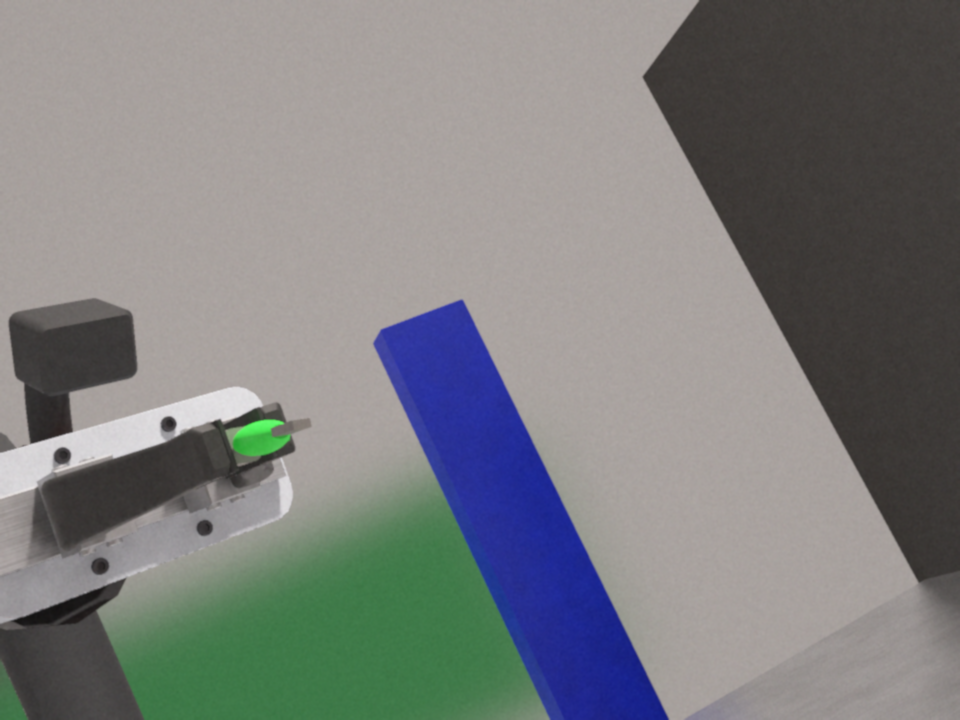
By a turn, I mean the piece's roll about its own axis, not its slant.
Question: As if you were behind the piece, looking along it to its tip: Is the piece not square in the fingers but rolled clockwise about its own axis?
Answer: No

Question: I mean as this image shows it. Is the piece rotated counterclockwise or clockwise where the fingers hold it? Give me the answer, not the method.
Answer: Clockwise
